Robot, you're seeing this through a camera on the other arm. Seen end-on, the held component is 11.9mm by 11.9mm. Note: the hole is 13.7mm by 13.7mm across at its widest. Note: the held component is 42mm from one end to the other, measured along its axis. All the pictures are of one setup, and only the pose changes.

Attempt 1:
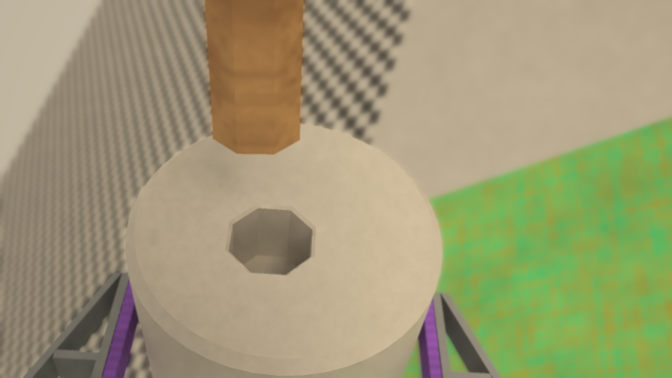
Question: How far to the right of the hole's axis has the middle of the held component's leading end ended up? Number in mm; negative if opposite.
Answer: -2.7

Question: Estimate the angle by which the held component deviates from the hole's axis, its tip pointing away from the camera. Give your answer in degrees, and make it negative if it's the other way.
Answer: -10
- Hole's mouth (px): [271, 238]
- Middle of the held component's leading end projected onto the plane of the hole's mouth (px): [255, 237]

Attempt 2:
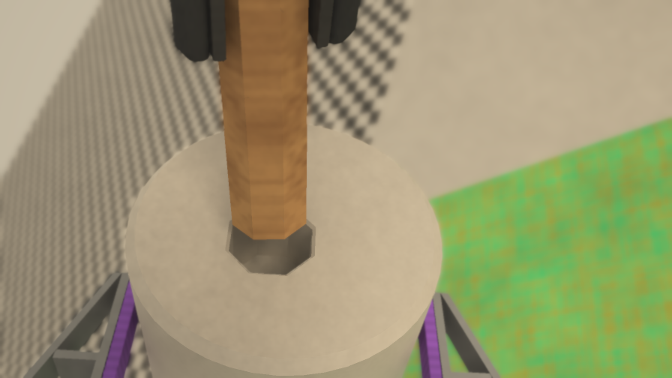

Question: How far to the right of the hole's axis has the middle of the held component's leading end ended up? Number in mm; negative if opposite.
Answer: -0.5

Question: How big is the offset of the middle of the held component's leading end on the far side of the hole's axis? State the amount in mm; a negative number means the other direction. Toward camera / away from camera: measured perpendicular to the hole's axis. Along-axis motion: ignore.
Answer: 1.5

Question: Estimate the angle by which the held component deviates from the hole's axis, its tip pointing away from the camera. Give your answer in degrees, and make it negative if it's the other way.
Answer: -7
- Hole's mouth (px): [271, 238]
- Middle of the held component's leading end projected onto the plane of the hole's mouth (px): [268, 231]

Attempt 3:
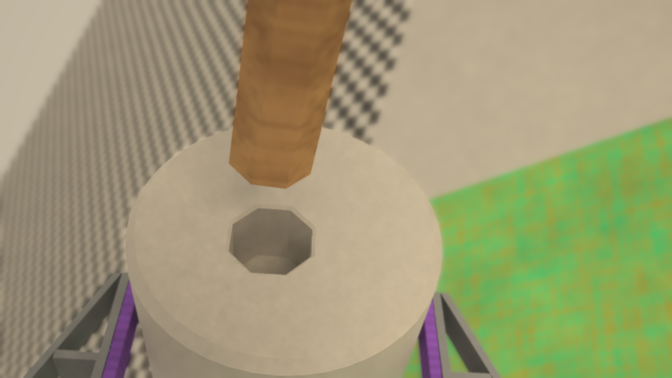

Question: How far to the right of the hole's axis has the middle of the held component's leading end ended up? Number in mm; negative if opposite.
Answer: -0.6

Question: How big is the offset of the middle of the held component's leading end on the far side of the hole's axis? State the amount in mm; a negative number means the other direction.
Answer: 0.4

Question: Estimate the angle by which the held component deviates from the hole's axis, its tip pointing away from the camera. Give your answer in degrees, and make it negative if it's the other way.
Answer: 0
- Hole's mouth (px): [271, 238]
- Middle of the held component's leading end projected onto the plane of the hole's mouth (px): [268, 236]

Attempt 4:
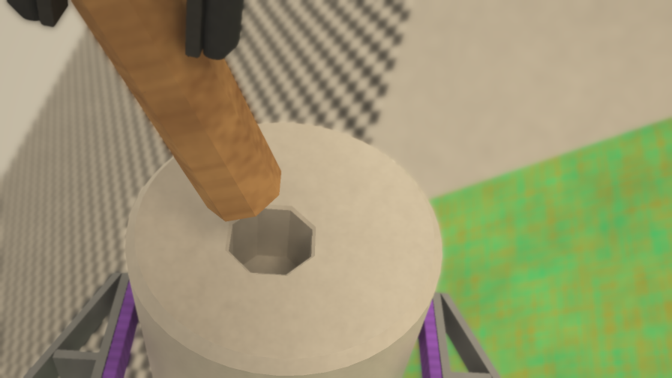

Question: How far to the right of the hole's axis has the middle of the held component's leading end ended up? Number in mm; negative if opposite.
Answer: -4.5

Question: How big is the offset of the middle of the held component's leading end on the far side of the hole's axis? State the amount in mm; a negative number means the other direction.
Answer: 1.3
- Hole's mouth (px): [271, 238]
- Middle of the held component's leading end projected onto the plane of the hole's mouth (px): [244, 231]

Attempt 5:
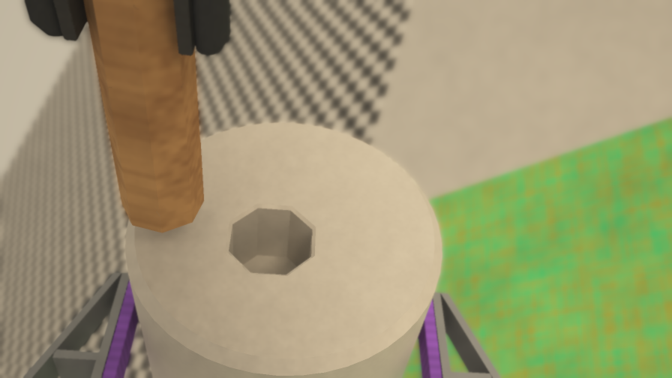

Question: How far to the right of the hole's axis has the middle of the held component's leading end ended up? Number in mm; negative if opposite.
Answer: -17.2

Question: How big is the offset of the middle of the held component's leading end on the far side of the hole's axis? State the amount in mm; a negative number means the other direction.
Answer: 3.5

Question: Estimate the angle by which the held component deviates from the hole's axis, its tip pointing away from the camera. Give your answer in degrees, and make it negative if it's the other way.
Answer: -3
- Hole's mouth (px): [271, 238]
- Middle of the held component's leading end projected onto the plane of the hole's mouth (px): [166, 227]

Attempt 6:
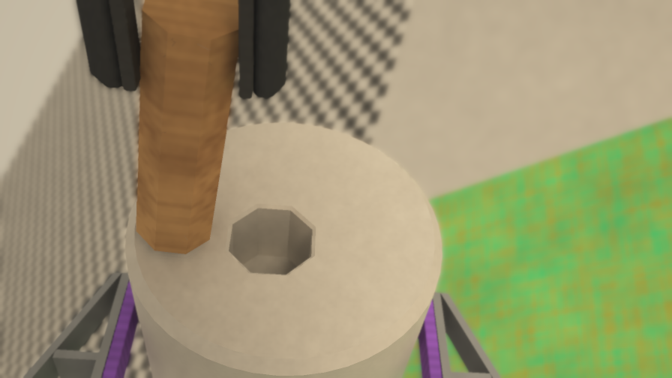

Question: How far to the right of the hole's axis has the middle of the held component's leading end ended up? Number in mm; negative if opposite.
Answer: -15.8

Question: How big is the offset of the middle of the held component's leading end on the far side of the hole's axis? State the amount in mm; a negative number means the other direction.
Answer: 3.4
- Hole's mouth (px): [271, 238]
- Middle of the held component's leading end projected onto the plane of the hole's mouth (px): [175, 227]

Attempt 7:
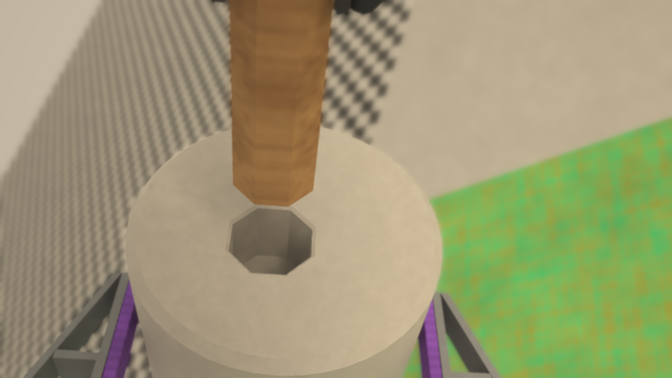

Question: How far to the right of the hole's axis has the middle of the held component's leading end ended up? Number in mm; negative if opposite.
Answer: 0.0

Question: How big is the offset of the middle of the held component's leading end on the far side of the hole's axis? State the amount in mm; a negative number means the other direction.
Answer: 0.0

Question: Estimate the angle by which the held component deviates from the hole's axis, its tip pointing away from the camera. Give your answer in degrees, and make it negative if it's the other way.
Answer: 0
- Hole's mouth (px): [271, 238]
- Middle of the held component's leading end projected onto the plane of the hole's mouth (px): [271, 238]

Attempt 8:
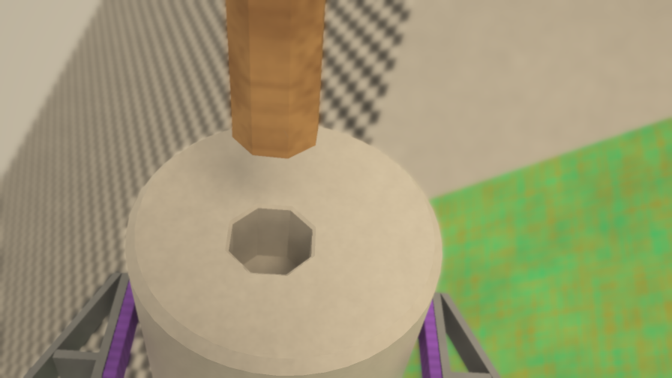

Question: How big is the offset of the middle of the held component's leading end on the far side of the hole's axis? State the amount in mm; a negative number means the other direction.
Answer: 1.9

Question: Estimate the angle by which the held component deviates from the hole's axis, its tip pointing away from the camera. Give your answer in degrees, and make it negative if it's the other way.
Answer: -5
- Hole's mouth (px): [271, 238]
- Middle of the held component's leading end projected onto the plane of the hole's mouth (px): [271, 229]
